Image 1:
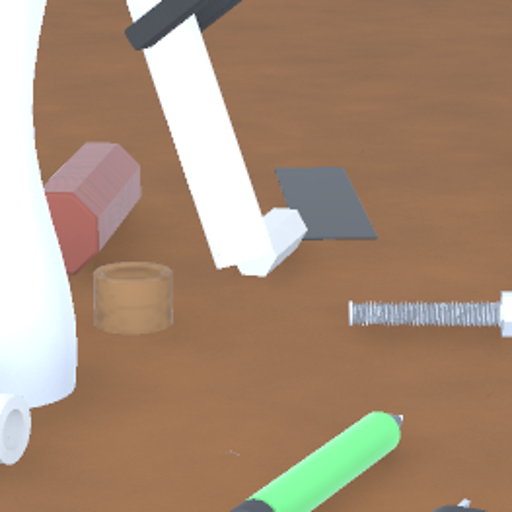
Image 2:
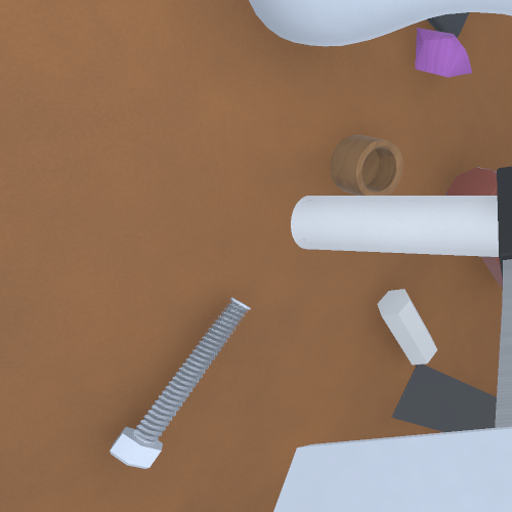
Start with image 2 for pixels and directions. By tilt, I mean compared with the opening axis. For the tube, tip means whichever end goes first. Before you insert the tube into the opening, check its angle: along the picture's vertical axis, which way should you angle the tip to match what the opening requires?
Up

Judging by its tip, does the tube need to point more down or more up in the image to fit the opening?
up

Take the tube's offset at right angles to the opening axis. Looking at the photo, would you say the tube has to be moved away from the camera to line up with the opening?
Yes

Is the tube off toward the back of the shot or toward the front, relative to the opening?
Toward the front

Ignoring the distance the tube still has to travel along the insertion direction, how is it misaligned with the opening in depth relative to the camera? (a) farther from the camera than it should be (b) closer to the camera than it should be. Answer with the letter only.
b

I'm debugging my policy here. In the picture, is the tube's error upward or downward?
Downward

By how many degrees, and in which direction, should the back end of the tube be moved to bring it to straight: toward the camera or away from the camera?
15°, toward the camera

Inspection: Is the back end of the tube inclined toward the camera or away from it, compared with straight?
The back end is inclined 15° away from the camera.

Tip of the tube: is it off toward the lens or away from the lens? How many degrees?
Toward the lens, 15°
